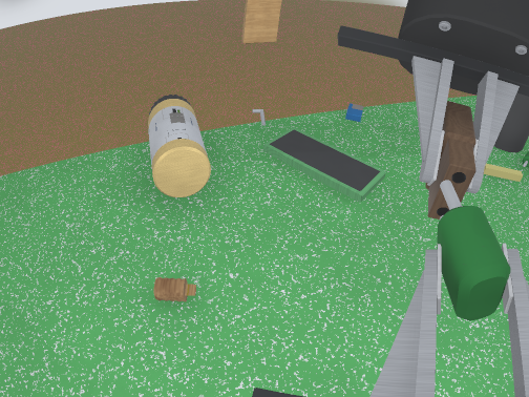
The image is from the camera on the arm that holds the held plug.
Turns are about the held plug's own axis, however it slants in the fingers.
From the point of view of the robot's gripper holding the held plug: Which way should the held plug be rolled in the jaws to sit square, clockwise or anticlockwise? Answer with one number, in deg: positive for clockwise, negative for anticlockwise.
0
